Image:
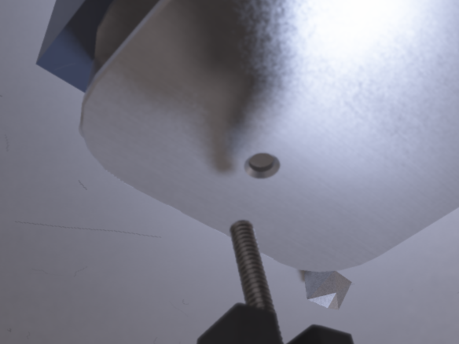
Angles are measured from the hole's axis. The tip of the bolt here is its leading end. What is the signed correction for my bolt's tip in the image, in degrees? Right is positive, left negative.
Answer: 7°
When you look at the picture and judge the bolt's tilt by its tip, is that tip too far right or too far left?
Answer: The tip is too far left.
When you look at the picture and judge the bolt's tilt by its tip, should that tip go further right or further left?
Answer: The tip should go further right.
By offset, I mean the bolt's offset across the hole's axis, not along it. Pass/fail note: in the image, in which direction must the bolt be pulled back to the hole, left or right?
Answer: Right
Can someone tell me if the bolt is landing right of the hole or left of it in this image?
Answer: It's landing left of it.
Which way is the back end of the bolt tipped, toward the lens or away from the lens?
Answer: Toward the lens
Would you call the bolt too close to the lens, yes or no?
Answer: No
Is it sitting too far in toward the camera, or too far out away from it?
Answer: Too far out away from it
